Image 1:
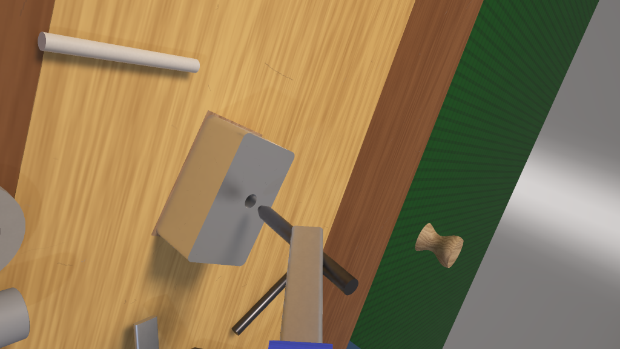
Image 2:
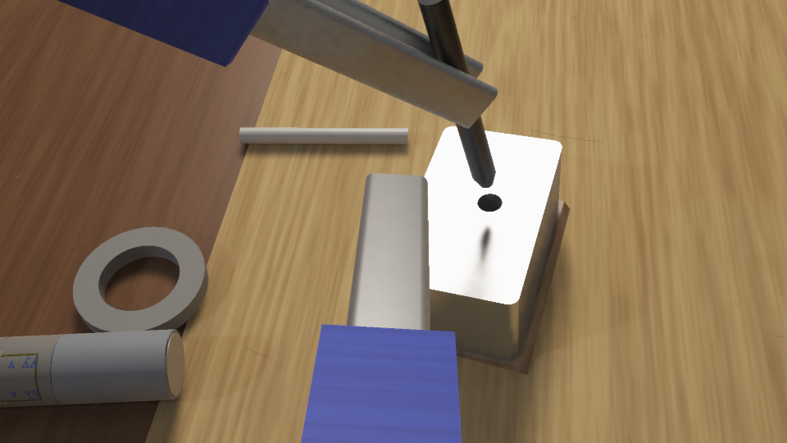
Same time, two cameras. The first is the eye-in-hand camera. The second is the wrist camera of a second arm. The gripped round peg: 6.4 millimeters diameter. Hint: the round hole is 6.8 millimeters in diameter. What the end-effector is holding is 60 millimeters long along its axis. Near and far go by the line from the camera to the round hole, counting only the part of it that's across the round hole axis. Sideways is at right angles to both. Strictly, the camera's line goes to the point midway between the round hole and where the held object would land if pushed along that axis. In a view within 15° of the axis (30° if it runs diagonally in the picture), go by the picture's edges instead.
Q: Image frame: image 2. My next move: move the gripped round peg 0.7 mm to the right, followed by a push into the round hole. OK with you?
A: Not yet. Swing the gripped round peg's tail end 9.5° to the right, pivoting on its tip. Then make that move, and push it straight in.
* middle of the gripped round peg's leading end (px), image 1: (261, 209)
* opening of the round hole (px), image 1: (250, 201)
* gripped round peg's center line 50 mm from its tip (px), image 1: (332, 271)
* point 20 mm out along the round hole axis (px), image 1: (280, 220)
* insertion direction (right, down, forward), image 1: [-0.71, -0.37, 0.60]
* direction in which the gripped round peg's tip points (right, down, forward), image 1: [-0.59, -0.39, 0.71]
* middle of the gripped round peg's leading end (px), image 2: (486, 183)
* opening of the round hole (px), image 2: (489, 202)
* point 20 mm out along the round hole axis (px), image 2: (487, 149)
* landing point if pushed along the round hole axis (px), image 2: (487, 203)
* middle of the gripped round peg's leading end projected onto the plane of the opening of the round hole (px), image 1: (249, 201)

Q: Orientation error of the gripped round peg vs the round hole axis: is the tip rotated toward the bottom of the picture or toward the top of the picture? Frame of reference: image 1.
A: up

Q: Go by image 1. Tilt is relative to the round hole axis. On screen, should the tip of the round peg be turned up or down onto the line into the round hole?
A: down
